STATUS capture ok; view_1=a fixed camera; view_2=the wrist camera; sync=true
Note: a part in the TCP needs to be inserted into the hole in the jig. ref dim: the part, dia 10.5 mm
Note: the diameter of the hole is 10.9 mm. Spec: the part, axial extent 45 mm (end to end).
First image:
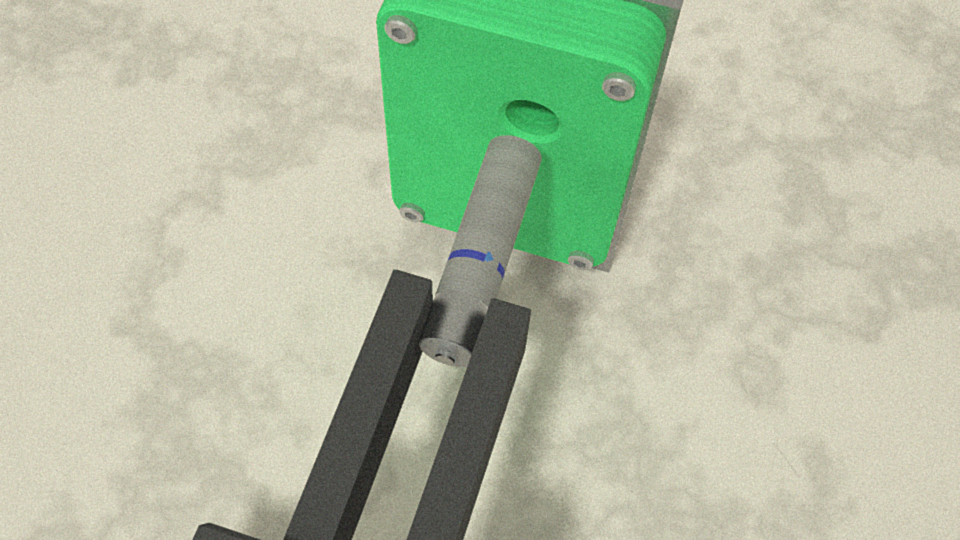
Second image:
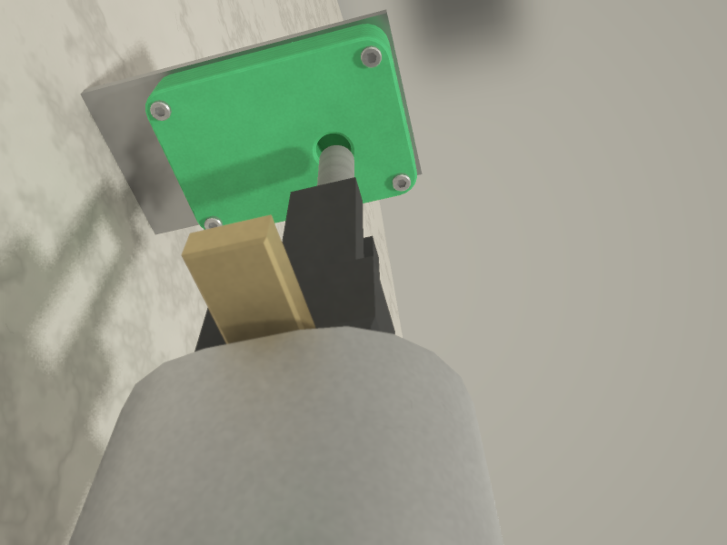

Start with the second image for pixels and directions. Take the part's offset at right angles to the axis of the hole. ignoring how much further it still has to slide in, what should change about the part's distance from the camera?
make it farther
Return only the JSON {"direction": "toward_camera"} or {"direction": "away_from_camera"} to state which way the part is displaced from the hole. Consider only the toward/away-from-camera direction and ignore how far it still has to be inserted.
{"direction": "toward_camera"}
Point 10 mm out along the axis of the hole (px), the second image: (332, 165)
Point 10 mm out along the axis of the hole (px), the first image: (515, 162)
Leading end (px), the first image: (515, 151)
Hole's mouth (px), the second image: (333, 151)
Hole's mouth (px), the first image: (530, 122)
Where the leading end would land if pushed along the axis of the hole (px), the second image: (337, 148)
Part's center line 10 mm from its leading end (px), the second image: (336, 176)
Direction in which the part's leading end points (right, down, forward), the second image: [-0.02, -0.61, 0.80]
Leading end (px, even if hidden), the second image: (336, 160)
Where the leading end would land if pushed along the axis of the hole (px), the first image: (527, 117)
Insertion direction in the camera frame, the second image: [-0.01, -0.59, 0.81]
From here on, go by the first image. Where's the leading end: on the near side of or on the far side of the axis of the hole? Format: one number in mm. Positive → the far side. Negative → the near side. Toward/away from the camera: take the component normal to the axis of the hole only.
-1.3
